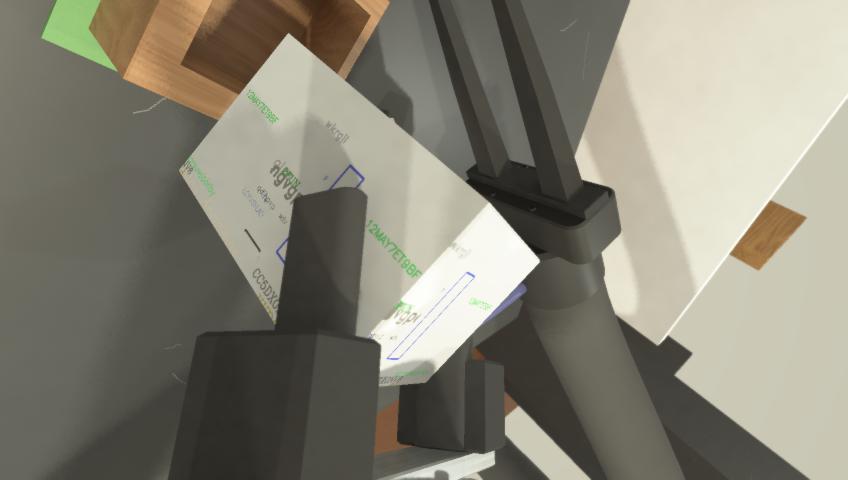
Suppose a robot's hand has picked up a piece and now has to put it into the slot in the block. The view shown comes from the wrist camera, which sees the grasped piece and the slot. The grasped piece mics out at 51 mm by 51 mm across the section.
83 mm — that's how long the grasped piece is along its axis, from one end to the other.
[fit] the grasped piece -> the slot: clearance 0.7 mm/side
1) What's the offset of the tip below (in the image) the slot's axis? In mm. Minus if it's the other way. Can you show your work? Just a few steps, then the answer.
Tip at (292, 142), slot at (285, 37)
Gap along the axis ≈ 31.0 mm
Pushed straight in, it lands at (255, 107)
Its miss has a component of 58.5 px down in the image
Scale that way ≈ 2.73 px/mm
Offset = 58.5 / 2.73 = 21.4 mm
Final answer: 21.4

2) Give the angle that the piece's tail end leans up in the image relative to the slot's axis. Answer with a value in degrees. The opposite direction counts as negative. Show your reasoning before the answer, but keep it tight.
Tip at (292, 142)
50 mm back along its center line: (375, 232)
If it were straight, that would be at (375, 219)
The difference has a component of 13.0 px down in the image
At about 2.62 px/mm, that's 13.0 / 2.62 = 5.0 mm
Its tail end leans asin(5.0 / 50) = 6° that way, so its tip points up in the image
Final answer: -6

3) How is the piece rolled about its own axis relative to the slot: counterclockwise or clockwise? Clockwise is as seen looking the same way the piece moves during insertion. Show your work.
Across its tip, its midline runs from (247, 197) to (339, 85)
Matched to the slot, that would run from (255, 200) to (332, 79)
So it's rolled about 8° clockwise
Final answer: Clockwise

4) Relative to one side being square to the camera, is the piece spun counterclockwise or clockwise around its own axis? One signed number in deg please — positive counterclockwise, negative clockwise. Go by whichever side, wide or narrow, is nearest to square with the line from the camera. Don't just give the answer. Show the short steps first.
Across its tip, its midline runs from (247, 197) to (339, 85)
Square to the camera, that would run from (236, 190) to (347, 94)
So it's rolled about 12° counterclockwise
Final answer: 12

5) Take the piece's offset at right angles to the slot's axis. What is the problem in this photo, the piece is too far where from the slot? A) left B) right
A

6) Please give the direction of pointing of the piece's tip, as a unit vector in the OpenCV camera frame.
[-0.62, -0.62, 0.48]

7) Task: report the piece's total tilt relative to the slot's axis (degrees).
6
